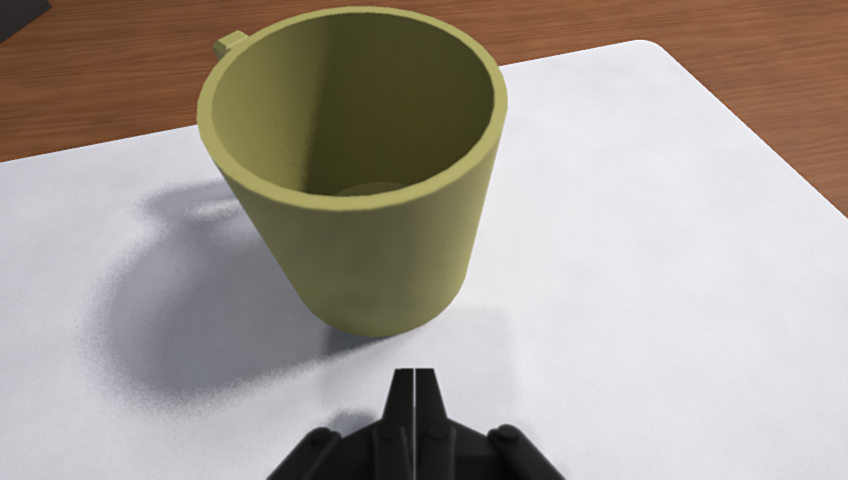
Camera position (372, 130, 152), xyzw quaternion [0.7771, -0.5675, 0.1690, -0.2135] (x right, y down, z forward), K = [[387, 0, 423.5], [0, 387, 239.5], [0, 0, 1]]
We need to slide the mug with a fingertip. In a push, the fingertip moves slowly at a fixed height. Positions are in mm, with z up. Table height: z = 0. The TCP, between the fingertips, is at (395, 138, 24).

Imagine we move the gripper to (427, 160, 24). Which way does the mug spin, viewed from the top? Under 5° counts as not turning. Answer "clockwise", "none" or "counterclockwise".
none

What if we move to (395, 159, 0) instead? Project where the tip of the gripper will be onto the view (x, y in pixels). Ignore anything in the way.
(360, 381)

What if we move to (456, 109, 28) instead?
(539, 247)

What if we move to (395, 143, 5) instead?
(400, 393)

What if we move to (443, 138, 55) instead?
(462, 212)
